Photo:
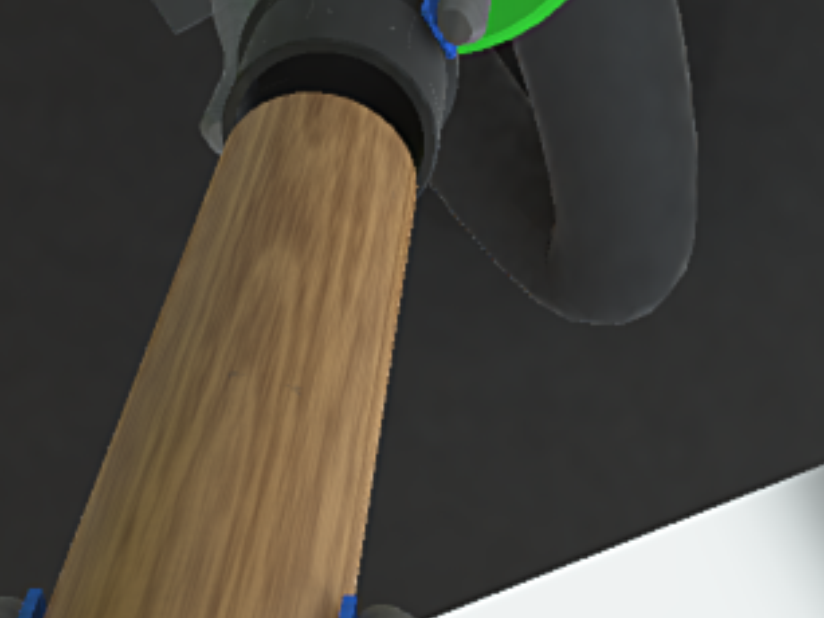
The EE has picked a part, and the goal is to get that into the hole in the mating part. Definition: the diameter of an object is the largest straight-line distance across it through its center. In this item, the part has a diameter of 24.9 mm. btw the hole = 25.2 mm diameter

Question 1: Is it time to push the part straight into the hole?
Yes. It's lined up and straight, so slide it straight in.

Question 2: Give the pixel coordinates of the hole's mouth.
(329,140)

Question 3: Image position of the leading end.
(318,182)

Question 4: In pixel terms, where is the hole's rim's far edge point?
(308,218)

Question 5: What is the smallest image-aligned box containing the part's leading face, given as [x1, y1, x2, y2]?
[220, 92, 415, 265]

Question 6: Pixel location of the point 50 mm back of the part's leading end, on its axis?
(255,421)

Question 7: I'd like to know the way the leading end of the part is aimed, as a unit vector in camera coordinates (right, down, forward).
[0.01, -0.57, 0.82]

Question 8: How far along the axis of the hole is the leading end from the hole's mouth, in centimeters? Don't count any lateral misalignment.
1.17 cm

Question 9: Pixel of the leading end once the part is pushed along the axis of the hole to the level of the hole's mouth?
(329,140)

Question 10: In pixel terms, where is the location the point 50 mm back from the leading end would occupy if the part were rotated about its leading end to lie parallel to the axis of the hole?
(255,421)

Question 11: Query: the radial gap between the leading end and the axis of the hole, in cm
0.00 cm
